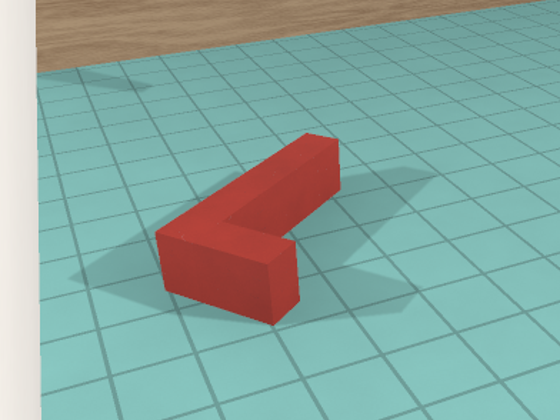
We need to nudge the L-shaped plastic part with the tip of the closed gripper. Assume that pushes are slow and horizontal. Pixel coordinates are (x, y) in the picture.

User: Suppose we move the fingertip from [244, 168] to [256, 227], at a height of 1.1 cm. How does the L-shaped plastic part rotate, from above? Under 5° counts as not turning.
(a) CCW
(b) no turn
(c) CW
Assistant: c
